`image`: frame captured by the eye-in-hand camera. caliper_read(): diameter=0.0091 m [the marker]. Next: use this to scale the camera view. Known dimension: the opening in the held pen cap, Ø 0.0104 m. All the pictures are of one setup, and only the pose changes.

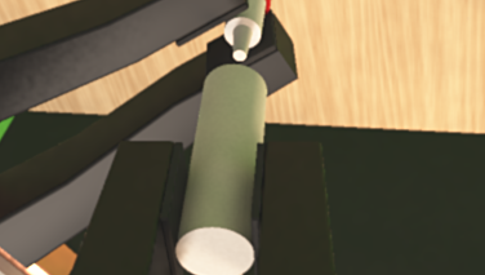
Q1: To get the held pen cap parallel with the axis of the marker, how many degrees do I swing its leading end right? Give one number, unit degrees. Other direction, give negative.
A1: 0
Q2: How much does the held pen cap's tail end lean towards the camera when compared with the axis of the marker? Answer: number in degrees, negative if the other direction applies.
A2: 0
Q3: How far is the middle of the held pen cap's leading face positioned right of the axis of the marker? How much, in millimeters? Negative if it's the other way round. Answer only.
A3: 0.0
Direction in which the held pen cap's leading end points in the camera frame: [0.00, -0.70, 0.71]
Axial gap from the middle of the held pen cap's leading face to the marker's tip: 12.0 mm

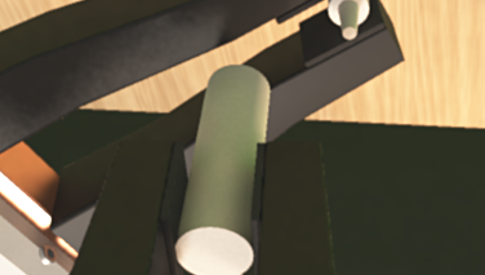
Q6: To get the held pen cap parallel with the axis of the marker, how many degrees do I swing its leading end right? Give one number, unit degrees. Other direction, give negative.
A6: -1
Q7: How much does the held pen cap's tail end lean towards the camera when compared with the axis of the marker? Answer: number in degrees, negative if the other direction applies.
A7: 0
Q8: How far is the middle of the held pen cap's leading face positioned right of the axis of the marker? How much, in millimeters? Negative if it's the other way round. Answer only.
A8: -21.7
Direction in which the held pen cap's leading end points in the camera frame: [0.02, -0.70, 0.72]
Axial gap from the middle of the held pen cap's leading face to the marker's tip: 1.1 mm

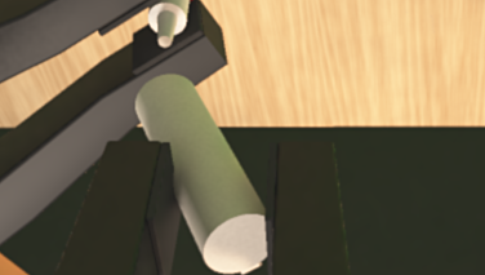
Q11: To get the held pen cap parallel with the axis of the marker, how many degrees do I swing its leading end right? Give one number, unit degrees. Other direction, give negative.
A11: 19
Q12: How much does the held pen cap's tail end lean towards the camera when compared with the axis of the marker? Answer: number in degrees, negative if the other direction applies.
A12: 6
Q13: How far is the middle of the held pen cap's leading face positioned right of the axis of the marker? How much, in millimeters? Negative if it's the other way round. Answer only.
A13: 1.5
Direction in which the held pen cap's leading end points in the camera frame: [-0.41, -0.61, 0.68]
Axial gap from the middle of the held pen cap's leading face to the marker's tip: 12.7 mm

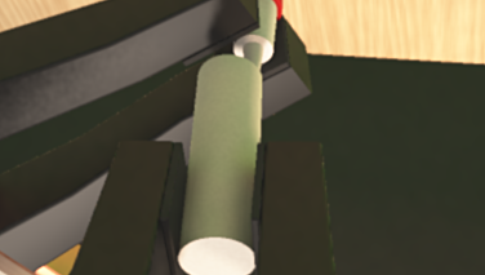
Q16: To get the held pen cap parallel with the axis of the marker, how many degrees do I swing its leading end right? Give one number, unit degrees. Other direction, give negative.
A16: 1
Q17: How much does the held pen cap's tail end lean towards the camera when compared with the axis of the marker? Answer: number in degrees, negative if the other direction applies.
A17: 2
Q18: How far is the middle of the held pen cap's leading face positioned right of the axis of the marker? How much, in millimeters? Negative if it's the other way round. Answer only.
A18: -4.2
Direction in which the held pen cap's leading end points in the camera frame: [-0.02, -0.77, 0.64]
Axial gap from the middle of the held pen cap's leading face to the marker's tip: 0.4 mm

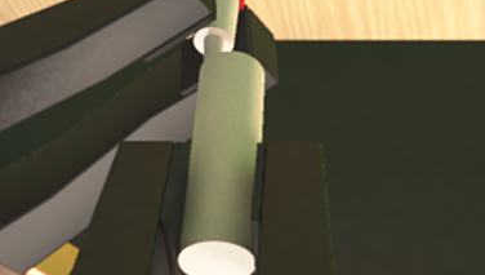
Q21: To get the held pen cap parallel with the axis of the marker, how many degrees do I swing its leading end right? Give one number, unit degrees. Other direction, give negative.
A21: 0
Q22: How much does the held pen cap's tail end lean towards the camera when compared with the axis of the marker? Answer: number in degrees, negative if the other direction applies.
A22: 0
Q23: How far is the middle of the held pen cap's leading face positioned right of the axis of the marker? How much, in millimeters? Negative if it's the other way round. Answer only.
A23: 4.3
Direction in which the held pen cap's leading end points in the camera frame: [-0.01, -0.80, 0.60]
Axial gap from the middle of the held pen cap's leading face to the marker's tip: 0.2 mm
